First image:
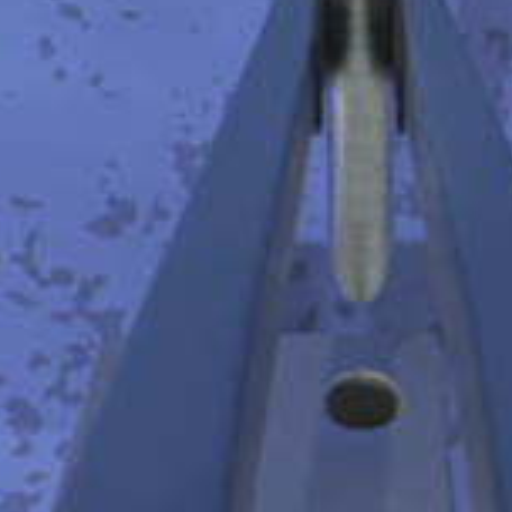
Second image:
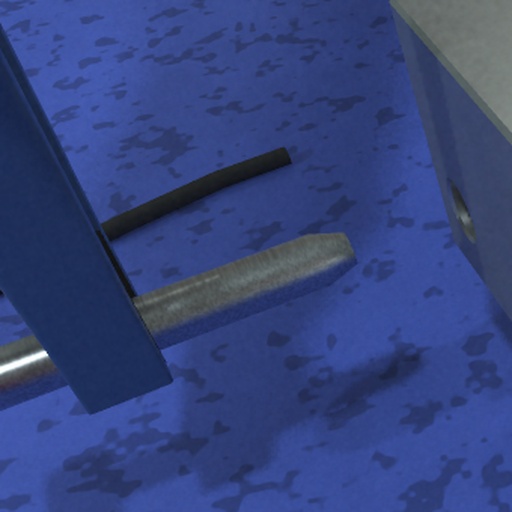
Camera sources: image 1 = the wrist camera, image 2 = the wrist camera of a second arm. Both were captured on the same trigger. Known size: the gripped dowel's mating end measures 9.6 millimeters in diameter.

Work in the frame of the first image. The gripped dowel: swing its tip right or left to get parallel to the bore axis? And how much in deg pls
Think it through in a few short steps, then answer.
Tip at (360,288)
30 mm back along its center line: (359,108)
If it were straight, that would be at (359,108)
The difference has a component of 0.0 px right
At about 7.15 px/mm, that's 0.0 / 7.15 = 0.0 mm
Its rear end leans asin(0.0 / 30) = 0° that way
=> 0°
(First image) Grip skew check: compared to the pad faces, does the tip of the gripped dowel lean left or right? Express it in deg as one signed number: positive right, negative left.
0
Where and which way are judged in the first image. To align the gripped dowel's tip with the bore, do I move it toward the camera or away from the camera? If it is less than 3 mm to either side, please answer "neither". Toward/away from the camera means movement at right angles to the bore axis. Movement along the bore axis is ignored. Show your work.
The first image: tip at (360,288), bore at (362,399)
The second image: tip at (350,248), bore at (461,211)
Let g be the gap along the axis, d the offset away from the first image's camera, and s the offset to the right in the first image
s ≈ 0.0 mm
In the first image it looks 14.9 mm out along the axis: 0.74 g + 0.67 d = 14.9
In the second image it looks -0.6 mm across the axis (down is positive): 0.81 d - 0.59 s = -0.6
Solving: g = 20.8 mm, d = -0.7 mm
=> neither
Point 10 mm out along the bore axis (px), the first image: (361,345)
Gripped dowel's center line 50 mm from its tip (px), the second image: (54,358)
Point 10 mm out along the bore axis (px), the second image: (409,230)
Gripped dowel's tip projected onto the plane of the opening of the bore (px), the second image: (460,207)
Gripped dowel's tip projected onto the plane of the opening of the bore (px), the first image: (361,403)
